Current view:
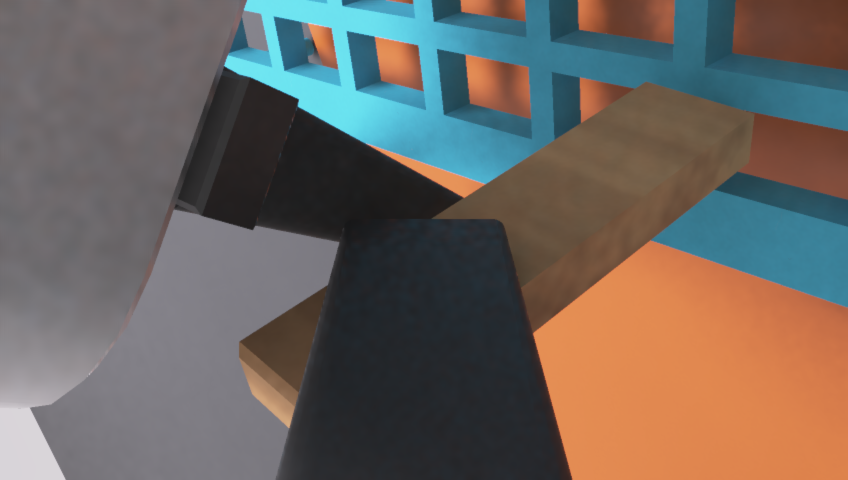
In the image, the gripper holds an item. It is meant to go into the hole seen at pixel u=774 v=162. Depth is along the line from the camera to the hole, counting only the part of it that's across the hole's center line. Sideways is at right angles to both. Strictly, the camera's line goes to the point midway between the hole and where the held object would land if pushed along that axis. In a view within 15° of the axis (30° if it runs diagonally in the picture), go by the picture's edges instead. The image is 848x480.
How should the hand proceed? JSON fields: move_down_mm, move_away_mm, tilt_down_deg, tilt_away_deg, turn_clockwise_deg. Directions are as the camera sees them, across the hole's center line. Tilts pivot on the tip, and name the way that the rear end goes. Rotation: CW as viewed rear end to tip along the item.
{"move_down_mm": 10.6, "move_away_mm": -3.3, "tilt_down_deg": -3, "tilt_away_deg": -5, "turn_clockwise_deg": -5}
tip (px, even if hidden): (700,118)
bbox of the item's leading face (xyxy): [654, 86, 751, 151]
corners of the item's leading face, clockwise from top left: (655,86), (751,115), (747,151), (654,120)
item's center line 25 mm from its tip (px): (582,201)
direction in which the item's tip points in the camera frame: [0.73, -0.48, 0.48]
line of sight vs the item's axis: 41.8°
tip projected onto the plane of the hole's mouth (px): (712,110)
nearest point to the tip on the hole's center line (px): (762,171)
